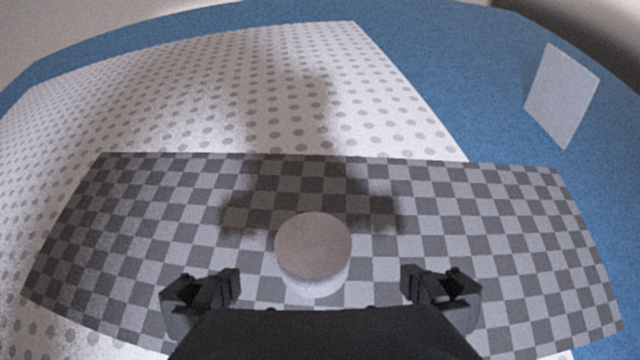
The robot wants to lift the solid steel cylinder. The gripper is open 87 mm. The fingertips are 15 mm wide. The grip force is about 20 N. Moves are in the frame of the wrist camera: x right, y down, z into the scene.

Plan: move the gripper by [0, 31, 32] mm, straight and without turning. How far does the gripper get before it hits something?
All the way

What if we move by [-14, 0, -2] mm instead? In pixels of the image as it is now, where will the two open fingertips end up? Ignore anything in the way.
[216, 280] and [376, 279]

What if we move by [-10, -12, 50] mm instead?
[244, 241] and [367, 239]

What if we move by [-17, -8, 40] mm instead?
[231, 248] and [360, 247]
